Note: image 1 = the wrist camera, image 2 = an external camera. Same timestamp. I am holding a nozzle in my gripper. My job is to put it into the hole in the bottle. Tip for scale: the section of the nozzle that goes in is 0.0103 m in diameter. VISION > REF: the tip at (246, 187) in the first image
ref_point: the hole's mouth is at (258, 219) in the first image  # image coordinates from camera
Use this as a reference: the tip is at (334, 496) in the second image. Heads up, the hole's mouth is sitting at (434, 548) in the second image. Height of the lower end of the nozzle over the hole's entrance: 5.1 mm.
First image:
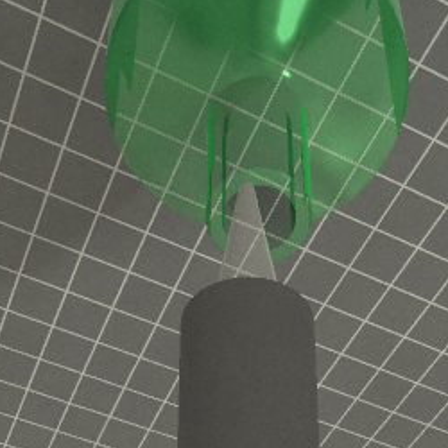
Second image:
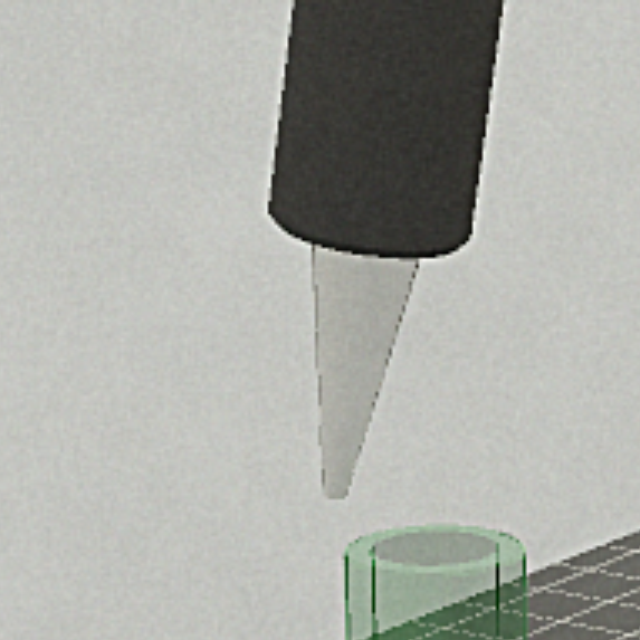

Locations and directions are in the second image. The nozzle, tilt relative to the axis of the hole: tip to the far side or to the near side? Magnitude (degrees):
Far side, 2°

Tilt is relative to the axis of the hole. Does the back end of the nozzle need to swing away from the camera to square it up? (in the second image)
Yes

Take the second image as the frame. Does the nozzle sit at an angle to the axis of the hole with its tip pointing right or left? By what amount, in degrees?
Left, 9°

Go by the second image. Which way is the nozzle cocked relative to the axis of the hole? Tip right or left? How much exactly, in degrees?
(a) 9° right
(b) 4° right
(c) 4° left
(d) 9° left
d
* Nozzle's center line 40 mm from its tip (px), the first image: (248, 416)
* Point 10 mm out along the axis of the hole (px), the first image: (259, 261)
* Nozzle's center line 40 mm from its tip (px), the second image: (391, 56)
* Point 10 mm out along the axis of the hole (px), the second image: (432, 440)
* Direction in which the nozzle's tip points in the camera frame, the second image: [-0.13, 0.92, 0.37]
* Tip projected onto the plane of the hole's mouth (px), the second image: (335, 550)
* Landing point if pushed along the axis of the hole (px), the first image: (246, 166)

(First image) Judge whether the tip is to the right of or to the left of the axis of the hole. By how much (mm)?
Left, 2 mm

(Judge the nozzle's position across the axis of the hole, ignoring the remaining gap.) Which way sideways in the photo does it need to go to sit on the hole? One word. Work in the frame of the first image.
right
